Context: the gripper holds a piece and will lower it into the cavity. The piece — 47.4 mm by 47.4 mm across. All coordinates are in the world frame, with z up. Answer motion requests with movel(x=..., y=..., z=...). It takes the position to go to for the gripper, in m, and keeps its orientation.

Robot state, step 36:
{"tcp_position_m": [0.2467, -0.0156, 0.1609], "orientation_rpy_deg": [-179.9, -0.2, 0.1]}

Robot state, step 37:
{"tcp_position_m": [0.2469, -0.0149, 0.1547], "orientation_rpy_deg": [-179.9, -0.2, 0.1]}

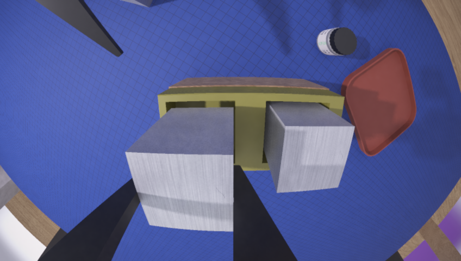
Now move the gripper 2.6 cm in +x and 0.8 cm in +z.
movel(x=0.2729, y=-0.0149, z=0.1627)
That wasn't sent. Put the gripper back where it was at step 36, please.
movel(x=0.2467, y=-0.0156, z=0.1609)
